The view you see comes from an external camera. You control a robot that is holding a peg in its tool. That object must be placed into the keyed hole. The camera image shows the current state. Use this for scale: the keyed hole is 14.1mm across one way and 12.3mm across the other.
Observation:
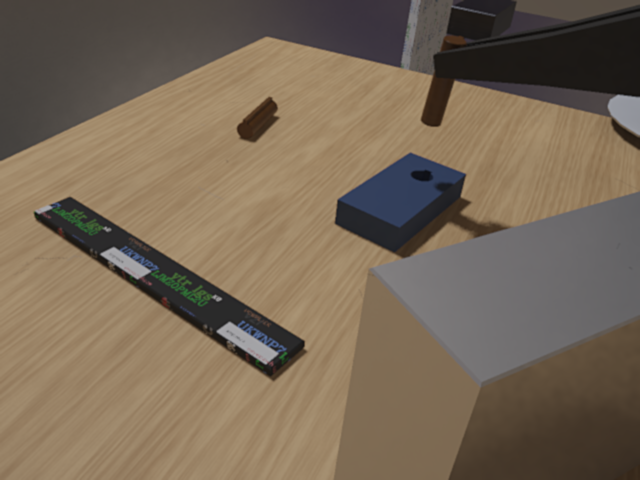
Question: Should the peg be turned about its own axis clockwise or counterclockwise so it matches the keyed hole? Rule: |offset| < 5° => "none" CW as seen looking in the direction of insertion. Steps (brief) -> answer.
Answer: Across its leading end, its midline runs from (421, 117) to (439, 126)
Matched to the keyed hole, that would run from (421, 117) to (439, 126)
So it's rolled about 0°
Final answer: none

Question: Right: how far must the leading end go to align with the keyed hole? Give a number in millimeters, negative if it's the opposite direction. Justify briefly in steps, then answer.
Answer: Leading end at (430, 122), keyed hole at (421, 175)
Gap along the axis ≈ 31.1 mm
Pushed straight in, it lands at (419, 176)
Its miss has a component of 2.2 px left
Scale that way ≈ 1.89 px/mm
Offset = 2.2 / 1.89 = 1.2 mm
Final answer: 1.2

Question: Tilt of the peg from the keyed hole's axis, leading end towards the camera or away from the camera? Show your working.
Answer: If it were straight, the peg would be seen about 67° from end-on
It's seen about 65° from end-on
Its top leans 67 - 65 = 2° towards the camera, so its leading end points away from the camera
Final answer: away
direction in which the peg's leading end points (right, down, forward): [-0.15, 0.77, 0.62]
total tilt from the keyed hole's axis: 5°
